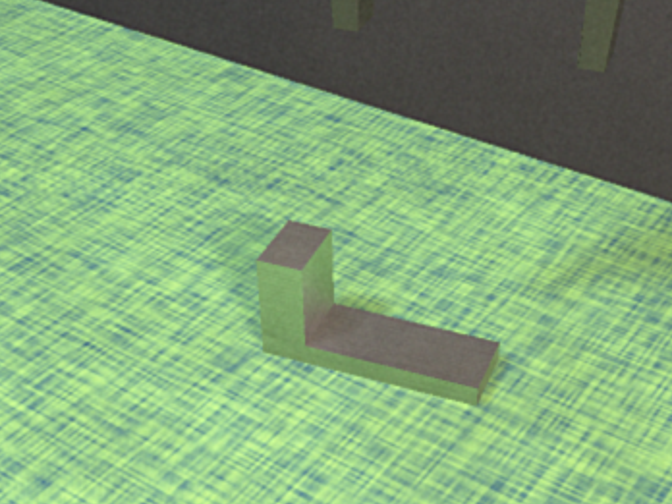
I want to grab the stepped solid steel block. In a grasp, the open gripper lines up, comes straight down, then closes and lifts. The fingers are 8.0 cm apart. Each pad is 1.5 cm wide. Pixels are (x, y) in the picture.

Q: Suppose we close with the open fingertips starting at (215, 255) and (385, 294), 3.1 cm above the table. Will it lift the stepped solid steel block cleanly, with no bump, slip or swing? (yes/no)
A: yes
